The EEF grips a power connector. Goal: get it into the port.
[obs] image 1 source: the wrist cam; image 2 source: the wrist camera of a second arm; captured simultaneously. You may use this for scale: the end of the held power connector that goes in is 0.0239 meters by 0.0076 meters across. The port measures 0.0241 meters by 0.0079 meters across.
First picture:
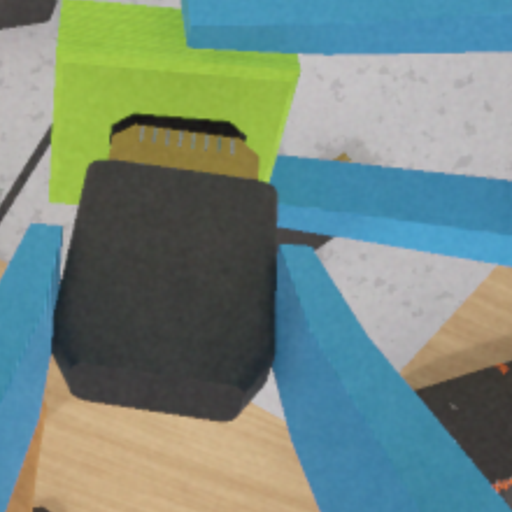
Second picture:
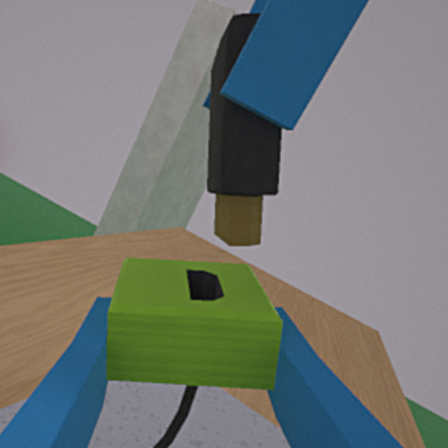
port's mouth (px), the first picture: (178, 134)
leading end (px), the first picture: (185, 148)
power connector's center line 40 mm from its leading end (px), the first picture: (159, 355)
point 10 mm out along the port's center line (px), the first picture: (180, 172)
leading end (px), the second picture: (236, 240)
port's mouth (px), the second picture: (204, 284)
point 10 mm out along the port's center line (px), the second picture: (207, 243)
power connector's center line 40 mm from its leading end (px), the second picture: (245, 58)
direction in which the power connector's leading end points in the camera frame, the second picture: [-0.01, 0.98, 0.18]
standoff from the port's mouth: 11 mm
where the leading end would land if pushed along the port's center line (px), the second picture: (232, 285)
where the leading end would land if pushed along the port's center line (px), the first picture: (183, 104)
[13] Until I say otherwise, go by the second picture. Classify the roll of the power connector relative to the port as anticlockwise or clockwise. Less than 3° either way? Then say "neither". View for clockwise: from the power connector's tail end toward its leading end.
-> neither
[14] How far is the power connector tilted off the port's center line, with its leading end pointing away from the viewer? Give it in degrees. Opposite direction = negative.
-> -6
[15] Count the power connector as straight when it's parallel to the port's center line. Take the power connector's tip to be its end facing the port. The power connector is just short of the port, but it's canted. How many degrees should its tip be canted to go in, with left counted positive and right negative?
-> +3°
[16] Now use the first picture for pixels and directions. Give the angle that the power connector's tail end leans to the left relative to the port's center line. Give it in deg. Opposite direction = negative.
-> +7
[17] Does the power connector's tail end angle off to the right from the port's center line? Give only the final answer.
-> no
